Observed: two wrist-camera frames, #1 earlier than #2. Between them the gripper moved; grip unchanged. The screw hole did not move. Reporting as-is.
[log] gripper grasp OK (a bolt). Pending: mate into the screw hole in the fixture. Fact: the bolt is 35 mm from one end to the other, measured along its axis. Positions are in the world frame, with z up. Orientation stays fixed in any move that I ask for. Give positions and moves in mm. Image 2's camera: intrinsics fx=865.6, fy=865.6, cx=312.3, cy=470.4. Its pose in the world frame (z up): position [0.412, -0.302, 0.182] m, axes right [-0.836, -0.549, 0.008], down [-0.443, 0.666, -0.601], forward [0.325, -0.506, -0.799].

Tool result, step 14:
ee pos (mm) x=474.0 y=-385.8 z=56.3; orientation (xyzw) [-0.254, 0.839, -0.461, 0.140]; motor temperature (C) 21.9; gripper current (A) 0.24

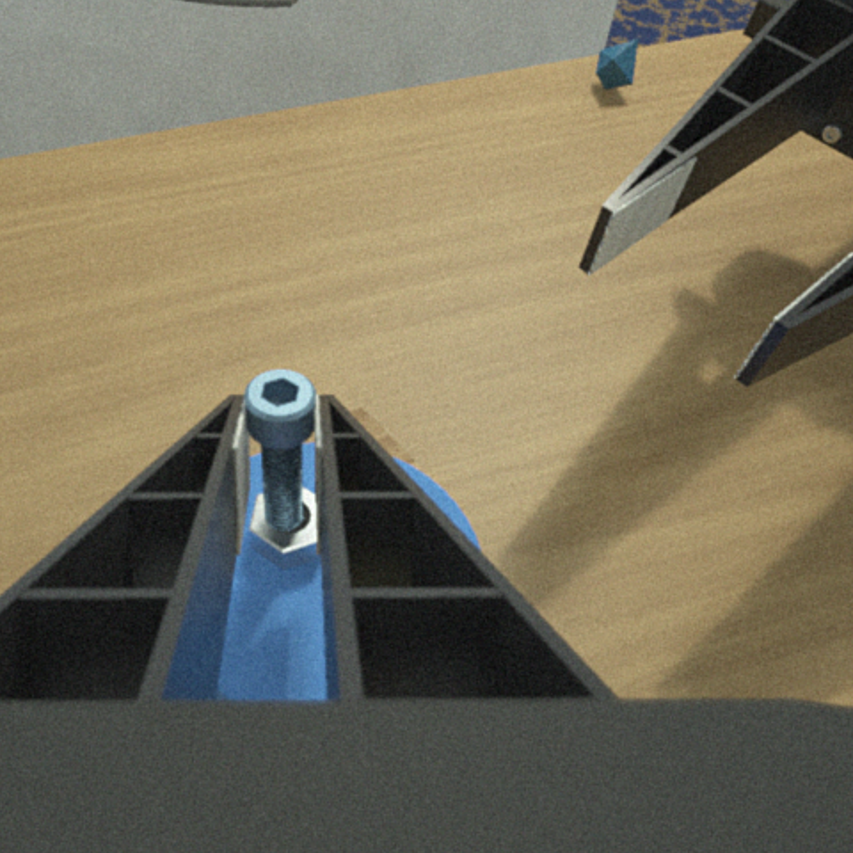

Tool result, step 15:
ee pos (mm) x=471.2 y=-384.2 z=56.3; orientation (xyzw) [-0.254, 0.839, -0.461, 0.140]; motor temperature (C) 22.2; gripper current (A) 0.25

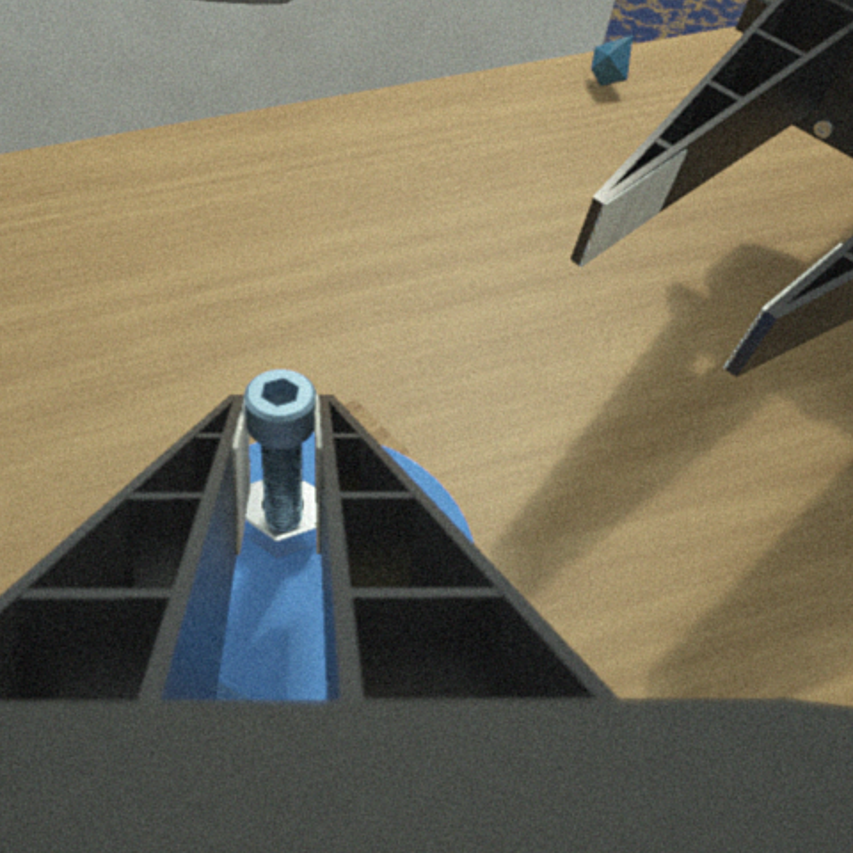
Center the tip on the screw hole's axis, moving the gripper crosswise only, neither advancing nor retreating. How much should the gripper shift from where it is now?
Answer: x=2.0 y=-2.6 z=0.0
